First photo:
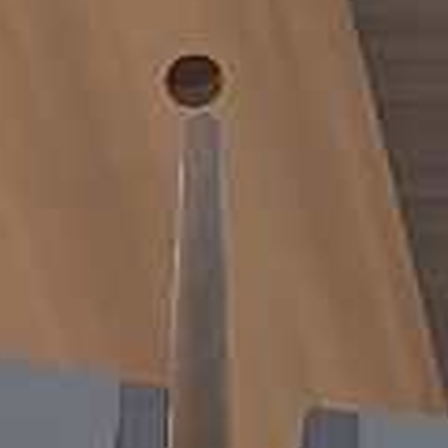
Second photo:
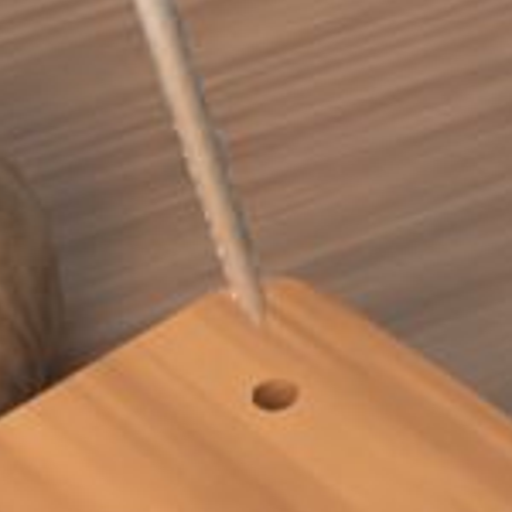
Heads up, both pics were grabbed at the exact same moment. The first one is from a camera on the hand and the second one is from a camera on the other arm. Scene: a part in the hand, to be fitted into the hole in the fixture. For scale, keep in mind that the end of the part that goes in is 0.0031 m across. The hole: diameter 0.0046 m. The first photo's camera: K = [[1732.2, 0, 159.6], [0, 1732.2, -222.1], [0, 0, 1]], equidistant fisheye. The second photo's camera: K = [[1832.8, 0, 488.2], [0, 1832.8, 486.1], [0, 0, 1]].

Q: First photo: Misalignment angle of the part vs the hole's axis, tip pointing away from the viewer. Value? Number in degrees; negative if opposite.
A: 4
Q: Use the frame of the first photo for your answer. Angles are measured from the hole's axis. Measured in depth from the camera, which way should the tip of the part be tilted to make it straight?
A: Toward the camera
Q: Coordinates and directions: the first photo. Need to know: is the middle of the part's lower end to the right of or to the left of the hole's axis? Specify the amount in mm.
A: 0.2 mm right
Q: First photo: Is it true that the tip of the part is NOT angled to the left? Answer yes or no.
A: yes
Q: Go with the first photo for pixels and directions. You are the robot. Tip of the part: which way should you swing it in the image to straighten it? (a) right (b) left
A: b
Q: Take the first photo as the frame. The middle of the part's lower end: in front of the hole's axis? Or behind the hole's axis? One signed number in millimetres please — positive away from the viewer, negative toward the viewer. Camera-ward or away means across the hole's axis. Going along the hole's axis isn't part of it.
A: -0.5
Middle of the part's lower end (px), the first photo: (203, 113)
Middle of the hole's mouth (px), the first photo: (194, 80)
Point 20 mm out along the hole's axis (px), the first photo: (216, 193)
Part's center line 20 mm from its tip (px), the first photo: (201, 225)
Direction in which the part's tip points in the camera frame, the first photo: [0.03, -0.17, 0.99]
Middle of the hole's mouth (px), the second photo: (275, 394)
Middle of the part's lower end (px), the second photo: (261, 329)
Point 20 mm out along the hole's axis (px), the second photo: (241, 227)
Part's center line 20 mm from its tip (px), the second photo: (203, 152)
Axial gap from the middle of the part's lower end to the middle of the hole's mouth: 7.8 mm
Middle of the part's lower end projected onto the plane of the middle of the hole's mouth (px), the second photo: (274, 390)
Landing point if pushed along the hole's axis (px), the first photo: (195, 74)
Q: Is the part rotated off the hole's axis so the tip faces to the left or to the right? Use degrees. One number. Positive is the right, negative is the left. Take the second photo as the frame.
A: 5
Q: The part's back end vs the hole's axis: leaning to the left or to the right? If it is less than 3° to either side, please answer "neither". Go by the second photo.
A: Left
